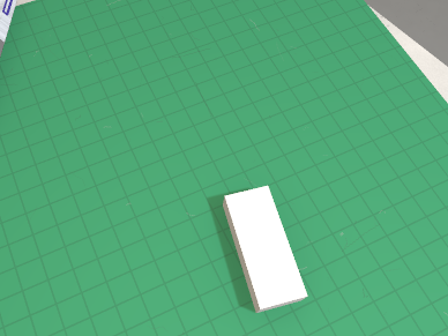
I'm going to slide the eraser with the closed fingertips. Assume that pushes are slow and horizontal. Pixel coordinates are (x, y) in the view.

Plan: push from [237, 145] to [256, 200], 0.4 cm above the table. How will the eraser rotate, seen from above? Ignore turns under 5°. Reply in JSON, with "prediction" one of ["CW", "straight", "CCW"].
{"prediction": "straight"}
